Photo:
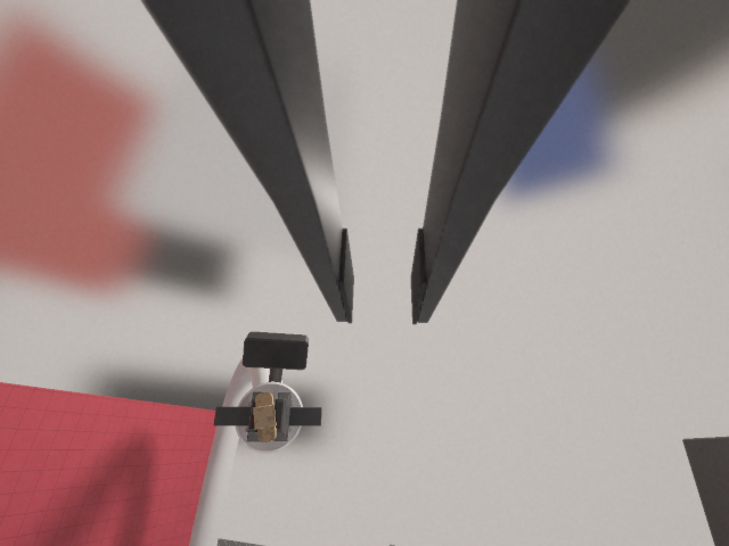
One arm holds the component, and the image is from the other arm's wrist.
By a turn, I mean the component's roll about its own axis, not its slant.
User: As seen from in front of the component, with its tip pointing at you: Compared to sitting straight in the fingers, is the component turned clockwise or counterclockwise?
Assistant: Counterclockwise
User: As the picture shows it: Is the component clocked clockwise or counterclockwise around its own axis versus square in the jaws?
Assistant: Counterclockwise
